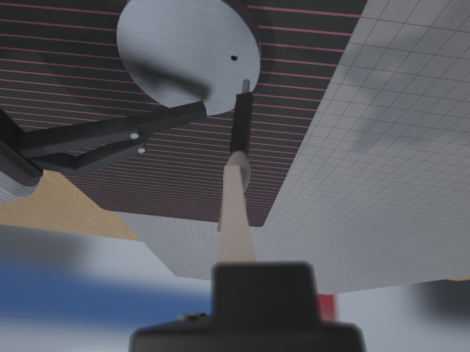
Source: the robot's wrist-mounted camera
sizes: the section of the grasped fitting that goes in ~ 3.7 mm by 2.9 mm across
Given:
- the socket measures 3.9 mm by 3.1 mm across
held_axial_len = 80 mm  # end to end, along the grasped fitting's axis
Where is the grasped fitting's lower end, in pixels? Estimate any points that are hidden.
(246, 80)
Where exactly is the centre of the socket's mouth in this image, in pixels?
(234, 57)
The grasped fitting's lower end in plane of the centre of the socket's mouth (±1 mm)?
No
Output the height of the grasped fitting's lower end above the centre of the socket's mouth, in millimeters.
20.6
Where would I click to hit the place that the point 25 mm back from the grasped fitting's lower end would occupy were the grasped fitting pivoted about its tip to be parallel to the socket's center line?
(242, 117)
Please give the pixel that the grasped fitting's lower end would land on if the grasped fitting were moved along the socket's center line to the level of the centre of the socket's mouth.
(249, 54)
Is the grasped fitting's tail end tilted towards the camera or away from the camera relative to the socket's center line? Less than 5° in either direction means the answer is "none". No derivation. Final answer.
none
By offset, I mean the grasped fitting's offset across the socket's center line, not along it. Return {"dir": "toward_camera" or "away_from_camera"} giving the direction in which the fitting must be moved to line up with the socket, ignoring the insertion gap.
{"dir": "away_from_camera"}
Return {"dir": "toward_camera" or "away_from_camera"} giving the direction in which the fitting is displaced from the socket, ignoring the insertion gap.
{"dir": "toward_camera"}
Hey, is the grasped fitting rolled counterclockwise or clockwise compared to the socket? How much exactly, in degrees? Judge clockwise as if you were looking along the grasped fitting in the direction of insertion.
Unclear from this view: somewhere between 19° counterclockwise and 58° counterclockwise. A closer look or another angle would help.
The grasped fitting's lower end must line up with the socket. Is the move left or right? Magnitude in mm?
8.0 mm left
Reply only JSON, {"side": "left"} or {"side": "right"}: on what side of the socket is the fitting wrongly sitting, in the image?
{"side": "right"}
